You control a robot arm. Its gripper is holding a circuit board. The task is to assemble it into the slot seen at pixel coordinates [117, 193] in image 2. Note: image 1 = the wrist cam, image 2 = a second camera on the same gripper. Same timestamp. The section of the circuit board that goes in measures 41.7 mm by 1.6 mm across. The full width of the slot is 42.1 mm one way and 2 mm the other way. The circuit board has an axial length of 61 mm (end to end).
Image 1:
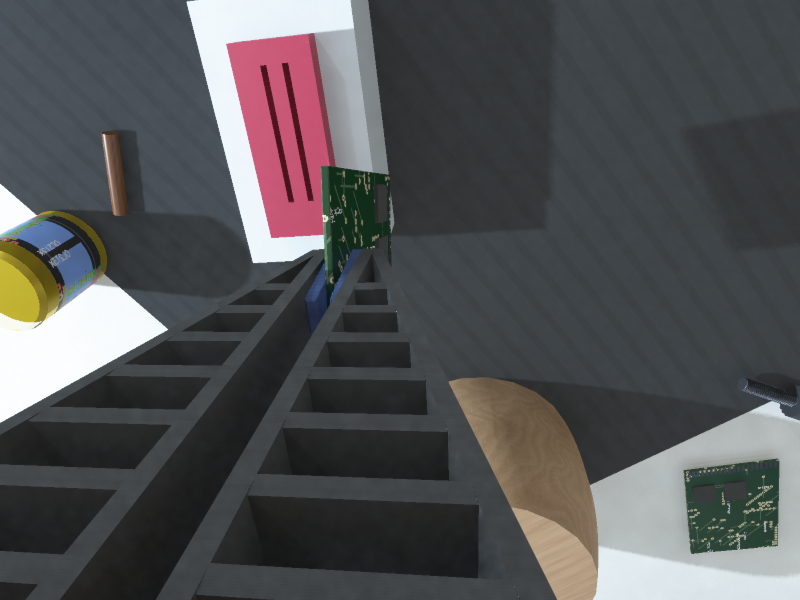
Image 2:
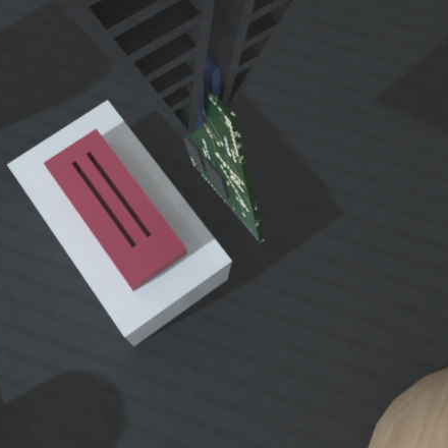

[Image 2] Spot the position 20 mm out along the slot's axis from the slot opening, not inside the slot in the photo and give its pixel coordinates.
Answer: (110, 172)
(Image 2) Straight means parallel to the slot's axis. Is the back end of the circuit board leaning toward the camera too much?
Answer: No
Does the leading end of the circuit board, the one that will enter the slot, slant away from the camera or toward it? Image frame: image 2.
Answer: toward
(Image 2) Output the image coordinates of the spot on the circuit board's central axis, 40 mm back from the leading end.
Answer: (203, 124)
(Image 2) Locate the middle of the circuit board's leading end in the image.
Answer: (226, 200)
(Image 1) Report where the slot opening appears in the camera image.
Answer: (298, 135)
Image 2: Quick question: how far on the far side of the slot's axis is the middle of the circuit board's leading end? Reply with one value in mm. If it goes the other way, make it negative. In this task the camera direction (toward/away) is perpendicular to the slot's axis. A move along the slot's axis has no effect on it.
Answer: -14.6
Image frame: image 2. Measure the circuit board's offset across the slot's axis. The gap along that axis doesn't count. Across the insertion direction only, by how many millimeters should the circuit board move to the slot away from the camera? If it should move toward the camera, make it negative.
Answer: +14.6 mm
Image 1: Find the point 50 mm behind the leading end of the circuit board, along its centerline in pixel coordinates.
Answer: (344, 267)
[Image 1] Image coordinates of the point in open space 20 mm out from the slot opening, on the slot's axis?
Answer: (279, 151)
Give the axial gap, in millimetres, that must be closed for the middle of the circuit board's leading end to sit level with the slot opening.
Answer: 17.0 mm
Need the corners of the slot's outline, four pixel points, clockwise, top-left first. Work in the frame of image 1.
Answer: (281, 63), (288, 62), (313, 200), (308, 201)
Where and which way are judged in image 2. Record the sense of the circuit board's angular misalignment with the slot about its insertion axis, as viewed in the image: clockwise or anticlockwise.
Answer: clockwise
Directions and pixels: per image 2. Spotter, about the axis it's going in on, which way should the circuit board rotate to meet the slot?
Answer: Counterclockwise
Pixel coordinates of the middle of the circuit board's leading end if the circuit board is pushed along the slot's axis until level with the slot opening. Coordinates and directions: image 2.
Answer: (224, 216)
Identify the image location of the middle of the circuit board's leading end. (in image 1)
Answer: (388, 245)
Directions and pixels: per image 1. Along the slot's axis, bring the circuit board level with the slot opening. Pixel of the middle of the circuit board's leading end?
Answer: (394, 225)
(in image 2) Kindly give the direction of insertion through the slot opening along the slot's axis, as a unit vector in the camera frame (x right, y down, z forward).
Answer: [0.04, 0.28, 0.96]
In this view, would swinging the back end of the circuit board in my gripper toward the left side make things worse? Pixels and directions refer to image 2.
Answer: Yes
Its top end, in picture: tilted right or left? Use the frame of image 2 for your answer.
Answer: left
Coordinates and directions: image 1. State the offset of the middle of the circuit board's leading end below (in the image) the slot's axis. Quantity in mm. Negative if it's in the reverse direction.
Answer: 28.2
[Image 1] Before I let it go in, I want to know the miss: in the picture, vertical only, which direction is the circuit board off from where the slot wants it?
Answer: Down
